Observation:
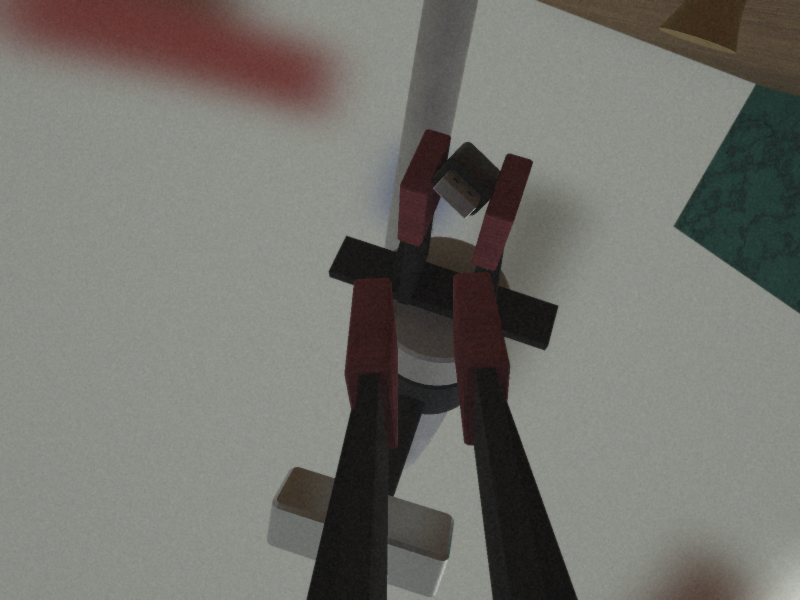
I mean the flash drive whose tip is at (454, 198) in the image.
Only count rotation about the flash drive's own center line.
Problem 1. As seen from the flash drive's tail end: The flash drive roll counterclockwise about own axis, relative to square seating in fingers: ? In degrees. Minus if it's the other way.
27
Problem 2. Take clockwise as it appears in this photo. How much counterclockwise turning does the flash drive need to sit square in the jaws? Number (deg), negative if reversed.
27
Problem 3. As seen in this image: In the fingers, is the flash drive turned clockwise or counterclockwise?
clockwise
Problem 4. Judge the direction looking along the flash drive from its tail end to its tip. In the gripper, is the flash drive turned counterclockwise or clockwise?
counterclockwise
